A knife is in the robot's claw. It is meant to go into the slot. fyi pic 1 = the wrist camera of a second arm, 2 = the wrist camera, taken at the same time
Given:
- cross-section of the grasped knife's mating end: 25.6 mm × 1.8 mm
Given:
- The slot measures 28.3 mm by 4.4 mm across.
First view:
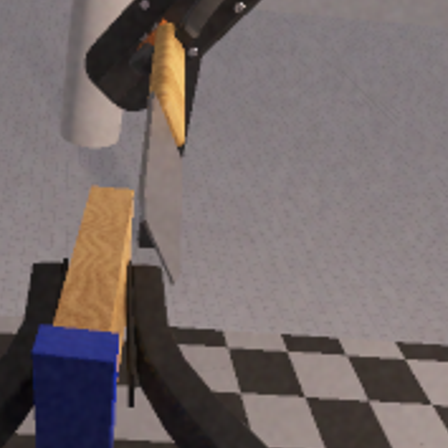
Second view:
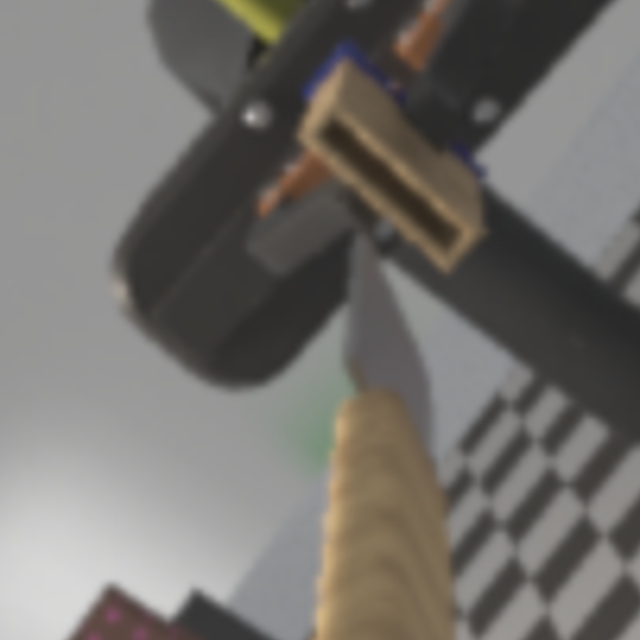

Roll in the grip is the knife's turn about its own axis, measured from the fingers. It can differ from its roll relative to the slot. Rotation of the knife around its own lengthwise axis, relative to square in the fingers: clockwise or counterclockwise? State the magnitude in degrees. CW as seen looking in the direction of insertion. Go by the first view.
25.1° counterclockwise

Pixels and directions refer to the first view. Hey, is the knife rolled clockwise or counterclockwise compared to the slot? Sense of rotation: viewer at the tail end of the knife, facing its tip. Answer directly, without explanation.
clockwise

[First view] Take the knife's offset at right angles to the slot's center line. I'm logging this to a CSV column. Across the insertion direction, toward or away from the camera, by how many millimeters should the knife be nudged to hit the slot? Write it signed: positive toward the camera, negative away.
9.2

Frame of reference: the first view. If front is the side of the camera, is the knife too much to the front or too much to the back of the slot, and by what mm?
Too much to the back, 9.2 mm.

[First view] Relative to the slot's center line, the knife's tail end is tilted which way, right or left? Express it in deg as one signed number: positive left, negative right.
1.2
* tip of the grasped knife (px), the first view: [159, 253]
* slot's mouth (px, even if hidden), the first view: [110, 253]
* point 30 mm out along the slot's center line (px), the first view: [123, 182]
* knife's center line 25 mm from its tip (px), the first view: [162, 199]
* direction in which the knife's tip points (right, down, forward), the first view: [-0.13, 0.53, -0.84]
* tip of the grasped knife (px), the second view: [393, 297]
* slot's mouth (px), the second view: [392, 186]
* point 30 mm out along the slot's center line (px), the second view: [388, 231]
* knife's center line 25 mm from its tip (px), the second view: [393, 343]
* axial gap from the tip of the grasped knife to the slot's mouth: 0.0152 m
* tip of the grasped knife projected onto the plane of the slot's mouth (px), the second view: [395, 272]
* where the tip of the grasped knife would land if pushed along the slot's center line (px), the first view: [155, 294]
